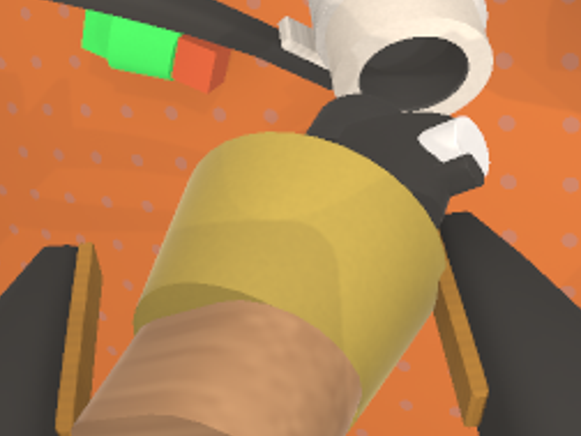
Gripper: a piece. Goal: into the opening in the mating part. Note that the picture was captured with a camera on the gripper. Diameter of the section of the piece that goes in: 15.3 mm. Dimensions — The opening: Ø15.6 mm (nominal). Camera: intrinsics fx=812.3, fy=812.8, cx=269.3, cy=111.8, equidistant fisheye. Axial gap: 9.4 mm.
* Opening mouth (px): (414, 76)
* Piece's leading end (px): (367, 139)
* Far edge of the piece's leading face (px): (370, 180)
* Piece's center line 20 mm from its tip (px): (317, 233)
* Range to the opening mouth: 11.8 cm
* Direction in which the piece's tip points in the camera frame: [0.39, -0.54, 0.75]
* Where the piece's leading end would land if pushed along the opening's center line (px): (357, 86)
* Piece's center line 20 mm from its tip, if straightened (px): (391, 267)

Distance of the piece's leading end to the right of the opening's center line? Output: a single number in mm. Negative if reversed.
-8.3

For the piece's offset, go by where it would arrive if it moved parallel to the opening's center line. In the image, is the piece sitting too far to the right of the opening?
No

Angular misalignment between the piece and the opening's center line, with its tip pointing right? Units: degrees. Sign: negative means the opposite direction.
22.4

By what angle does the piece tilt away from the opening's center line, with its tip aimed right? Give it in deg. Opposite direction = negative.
22.4

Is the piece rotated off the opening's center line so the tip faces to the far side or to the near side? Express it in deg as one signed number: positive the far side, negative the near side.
22.3

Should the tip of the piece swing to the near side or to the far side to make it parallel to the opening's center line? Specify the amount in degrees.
22.3° to the near side
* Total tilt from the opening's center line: 31.2°
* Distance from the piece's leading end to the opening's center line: 8.4 mm
